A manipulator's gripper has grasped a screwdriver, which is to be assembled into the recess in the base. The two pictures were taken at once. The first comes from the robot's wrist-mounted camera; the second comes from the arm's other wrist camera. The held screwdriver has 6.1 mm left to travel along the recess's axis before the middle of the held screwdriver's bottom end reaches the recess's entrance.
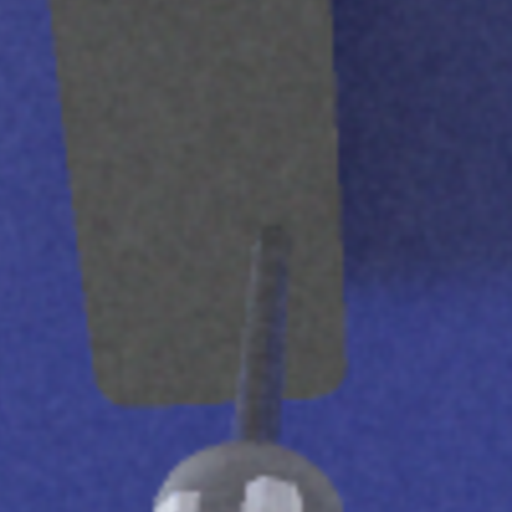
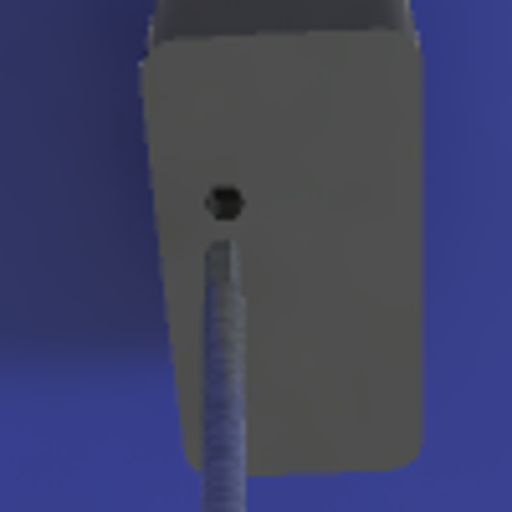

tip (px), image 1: (273, 239)
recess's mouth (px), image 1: (271, 247)
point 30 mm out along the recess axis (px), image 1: (270, 355)
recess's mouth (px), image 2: (225, 203)
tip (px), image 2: (222, 252)
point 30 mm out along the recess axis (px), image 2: (217, 331)
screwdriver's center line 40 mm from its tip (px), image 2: (223, 457)
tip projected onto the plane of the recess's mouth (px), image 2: (224, 228)
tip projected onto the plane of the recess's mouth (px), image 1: (273, 220)

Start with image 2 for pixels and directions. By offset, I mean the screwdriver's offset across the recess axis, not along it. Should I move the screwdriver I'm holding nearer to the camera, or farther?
I should move it nearer.

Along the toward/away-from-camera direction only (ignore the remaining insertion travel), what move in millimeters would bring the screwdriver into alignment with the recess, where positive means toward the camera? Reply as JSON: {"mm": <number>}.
{"mm": 3.7}

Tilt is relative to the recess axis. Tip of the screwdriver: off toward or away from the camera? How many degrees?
Toward, 2°

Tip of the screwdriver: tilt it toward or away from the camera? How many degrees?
Away, 2°

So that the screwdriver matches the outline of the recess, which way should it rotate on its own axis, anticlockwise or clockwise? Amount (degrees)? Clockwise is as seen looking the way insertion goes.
Hard to tell from this view: somewhere between 9 deg clockwise and 29 deg anticlockwise. A closer look or another angle would help.

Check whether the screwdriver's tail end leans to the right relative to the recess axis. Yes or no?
yes

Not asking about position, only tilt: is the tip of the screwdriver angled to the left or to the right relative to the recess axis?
left

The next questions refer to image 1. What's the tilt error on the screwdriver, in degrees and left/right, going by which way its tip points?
2° right

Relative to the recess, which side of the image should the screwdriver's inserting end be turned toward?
Left

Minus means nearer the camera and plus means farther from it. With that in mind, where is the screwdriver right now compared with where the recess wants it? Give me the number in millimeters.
-3.7 mm

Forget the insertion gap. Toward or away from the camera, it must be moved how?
Away from the camera
